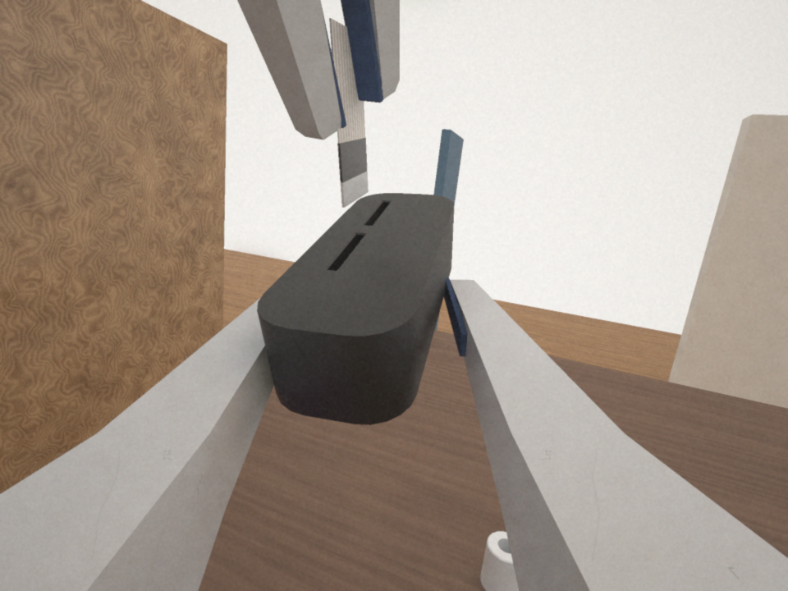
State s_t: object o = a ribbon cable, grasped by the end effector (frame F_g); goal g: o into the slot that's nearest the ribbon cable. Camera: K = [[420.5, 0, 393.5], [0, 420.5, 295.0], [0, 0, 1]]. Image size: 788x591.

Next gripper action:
Swing the ribbon cable's tail end 6.8° towards the camera, pivoting on its tip. Move the ribbon cable 2.4 mm left and 3.8 mm towards the camera. Then push it straight in.
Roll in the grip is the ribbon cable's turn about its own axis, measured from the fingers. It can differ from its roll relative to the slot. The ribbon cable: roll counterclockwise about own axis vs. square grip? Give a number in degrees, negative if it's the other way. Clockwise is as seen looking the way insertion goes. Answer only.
23.4
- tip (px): [356, 199]
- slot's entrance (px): [347, 249]
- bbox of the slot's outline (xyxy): [326, 233, 364, 269]
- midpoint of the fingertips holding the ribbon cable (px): [353, 112]
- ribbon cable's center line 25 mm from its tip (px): [347, 38]
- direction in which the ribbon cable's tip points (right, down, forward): [0.02, 0.92, 0.40]
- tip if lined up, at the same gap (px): [343, 206]
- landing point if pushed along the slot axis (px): [359, 240]
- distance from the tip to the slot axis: 4.5 mm
